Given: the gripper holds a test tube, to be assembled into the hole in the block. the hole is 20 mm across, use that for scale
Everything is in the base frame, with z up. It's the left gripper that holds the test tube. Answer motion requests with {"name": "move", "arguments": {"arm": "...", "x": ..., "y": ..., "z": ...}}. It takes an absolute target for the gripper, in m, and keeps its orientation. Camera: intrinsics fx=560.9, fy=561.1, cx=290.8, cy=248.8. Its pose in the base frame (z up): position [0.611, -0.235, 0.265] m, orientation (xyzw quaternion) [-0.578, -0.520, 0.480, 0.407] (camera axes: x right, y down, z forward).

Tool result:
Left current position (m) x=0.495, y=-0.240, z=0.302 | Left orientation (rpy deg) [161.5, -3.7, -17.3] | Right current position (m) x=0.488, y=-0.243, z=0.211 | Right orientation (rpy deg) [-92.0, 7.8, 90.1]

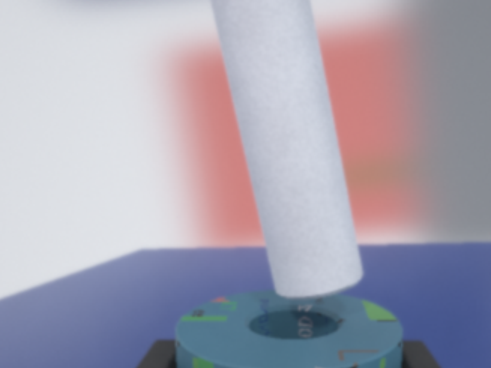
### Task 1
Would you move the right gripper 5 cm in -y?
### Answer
{"name": "move", "arguments": {"arm": "right", "x": 0.488, "y": -0.293, "z": 0.211}}
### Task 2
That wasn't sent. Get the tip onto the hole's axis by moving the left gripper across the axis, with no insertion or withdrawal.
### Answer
{"name": "move", "arguments": {"arm": "left", "x": 0.493, "y": -0.246, "z": 0.303}}
